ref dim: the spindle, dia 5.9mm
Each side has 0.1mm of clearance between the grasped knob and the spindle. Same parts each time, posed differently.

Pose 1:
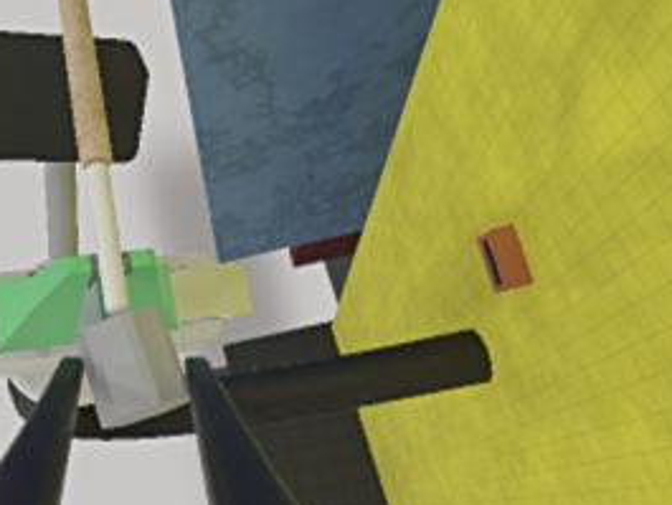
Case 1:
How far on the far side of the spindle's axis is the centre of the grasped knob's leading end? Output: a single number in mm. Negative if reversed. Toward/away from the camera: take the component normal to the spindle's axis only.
0
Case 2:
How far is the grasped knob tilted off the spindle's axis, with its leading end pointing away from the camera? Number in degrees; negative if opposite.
-1
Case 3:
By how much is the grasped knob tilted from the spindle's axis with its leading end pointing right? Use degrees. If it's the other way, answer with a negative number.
-10

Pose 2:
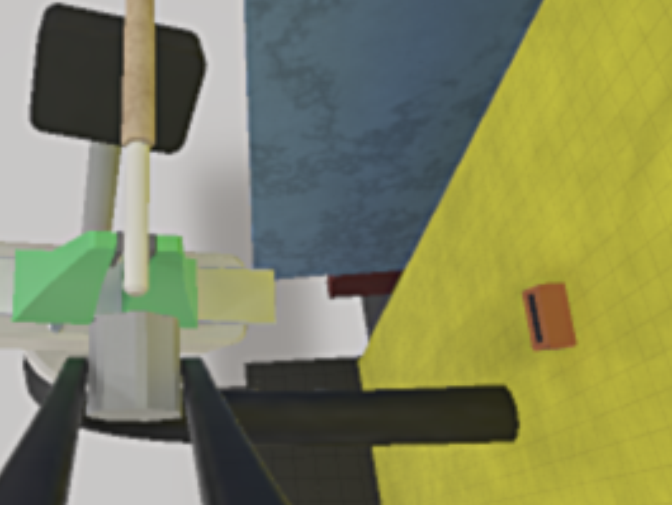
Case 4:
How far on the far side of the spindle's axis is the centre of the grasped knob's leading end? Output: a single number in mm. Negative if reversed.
4
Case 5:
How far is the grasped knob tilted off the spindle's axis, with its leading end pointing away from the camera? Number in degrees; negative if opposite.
0
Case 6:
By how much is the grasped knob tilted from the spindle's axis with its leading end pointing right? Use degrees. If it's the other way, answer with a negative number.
-1

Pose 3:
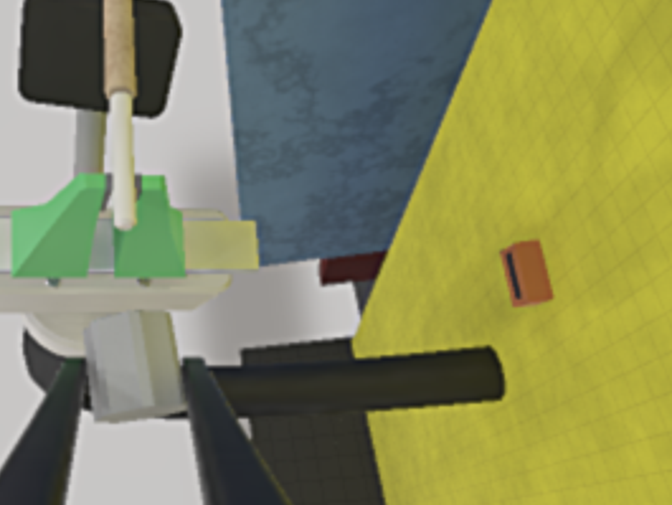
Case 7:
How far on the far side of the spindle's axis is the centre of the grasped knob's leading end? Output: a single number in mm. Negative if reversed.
-3
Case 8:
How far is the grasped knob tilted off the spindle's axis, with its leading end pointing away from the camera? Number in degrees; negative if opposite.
0
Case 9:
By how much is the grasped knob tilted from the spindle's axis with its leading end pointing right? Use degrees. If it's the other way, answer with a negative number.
-7
